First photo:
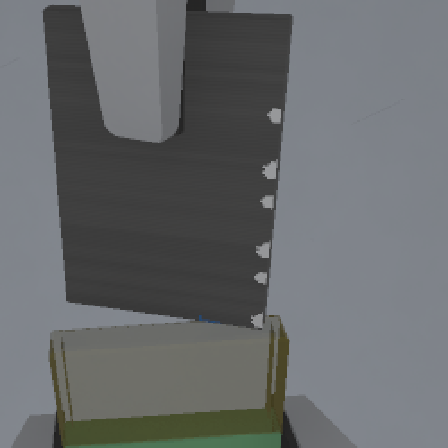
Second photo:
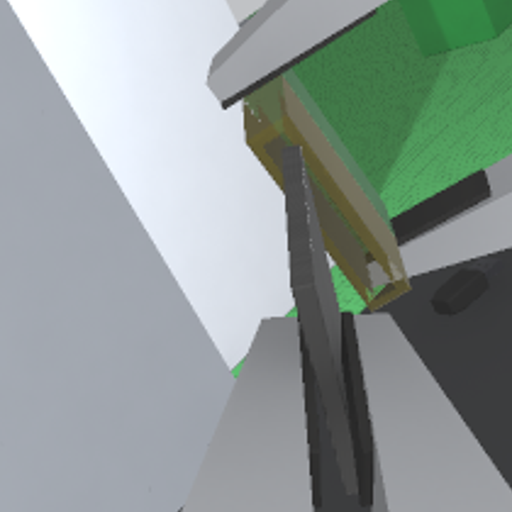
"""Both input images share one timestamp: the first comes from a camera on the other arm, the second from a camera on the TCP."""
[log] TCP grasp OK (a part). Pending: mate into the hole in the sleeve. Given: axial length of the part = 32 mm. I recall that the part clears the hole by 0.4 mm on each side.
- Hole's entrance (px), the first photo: [167, 333]
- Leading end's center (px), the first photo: [163, 312]
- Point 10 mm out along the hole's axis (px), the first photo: [164, 254]
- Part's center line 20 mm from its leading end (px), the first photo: [163, 141]
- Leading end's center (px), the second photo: [313, 239]
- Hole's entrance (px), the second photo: [332, 220]
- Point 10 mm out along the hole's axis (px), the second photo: [340, 262]
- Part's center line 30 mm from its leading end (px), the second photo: [330, 384]
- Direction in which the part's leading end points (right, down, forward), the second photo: [-0.03, -0.53, 0.84]
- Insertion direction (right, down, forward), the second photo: [-0.06, -0.55, 0.83]
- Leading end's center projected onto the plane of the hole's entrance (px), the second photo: [313, 234]
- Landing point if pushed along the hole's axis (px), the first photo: [163, 321]

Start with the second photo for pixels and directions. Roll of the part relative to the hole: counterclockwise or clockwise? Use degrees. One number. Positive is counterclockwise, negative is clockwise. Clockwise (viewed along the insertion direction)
-20.4

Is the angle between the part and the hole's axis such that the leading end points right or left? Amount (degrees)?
Right, 1.3°

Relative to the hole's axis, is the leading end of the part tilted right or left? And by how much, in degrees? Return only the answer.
Right, 1.3°

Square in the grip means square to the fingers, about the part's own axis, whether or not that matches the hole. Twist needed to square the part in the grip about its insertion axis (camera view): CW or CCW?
CW

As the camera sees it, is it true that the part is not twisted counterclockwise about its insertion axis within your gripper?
No

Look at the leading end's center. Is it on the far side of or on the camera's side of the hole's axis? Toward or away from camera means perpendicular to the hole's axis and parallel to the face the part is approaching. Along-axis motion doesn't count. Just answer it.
Far side

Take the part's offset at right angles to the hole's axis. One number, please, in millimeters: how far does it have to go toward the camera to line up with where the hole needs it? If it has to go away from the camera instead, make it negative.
+1.3 mm

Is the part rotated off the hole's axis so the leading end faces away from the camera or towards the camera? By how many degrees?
Away, 1.6°
